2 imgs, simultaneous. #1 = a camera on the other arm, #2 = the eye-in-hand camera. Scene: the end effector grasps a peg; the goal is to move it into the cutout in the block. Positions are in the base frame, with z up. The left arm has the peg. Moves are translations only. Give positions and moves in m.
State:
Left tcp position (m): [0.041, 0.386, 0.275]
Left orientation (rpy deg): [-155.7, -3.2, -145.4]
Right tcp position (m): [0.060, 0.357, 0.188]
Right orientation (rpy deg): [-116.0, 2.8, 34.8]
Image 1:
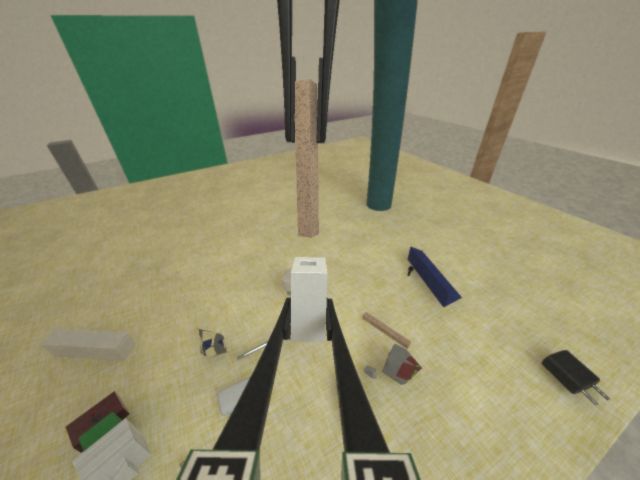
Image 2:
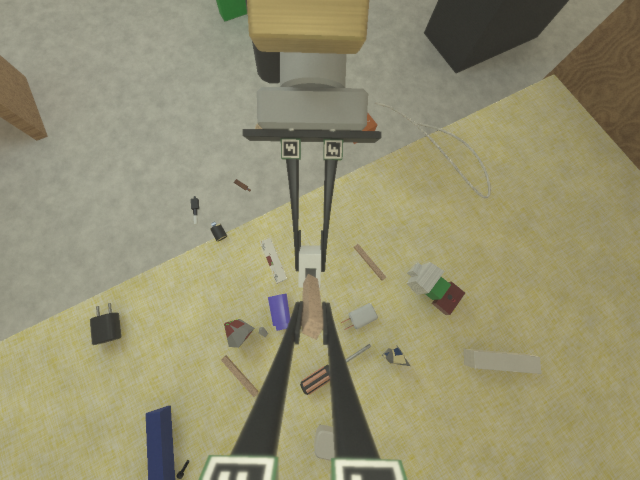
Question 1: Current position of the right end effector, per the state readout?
[0.060, 0.357, 0.188]

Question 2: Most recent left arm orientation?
[-155.7, -3.2, -145.4]

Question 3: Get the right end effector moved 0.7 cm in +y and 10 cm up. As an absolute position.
[0.060, 0.364, 0.288]
